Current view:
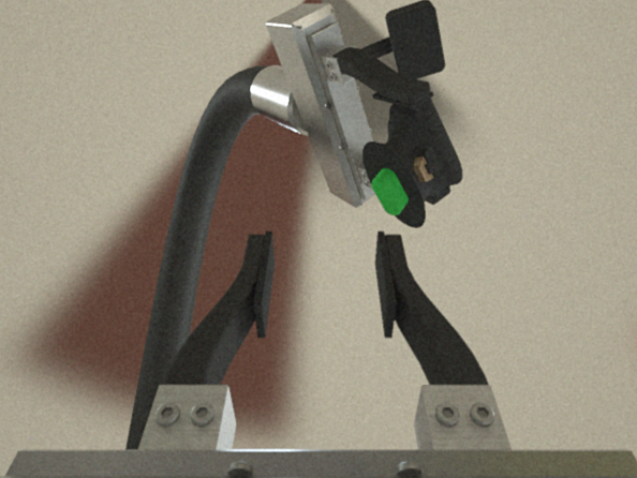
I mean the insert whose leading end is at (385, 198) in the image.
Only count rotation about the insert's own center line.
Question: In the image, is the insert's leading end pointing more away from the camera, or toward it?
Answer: Toward
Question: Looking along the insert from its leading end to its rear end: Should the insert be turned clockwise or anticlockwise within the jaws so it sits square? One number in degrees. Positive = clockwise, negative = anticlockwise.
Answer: 14
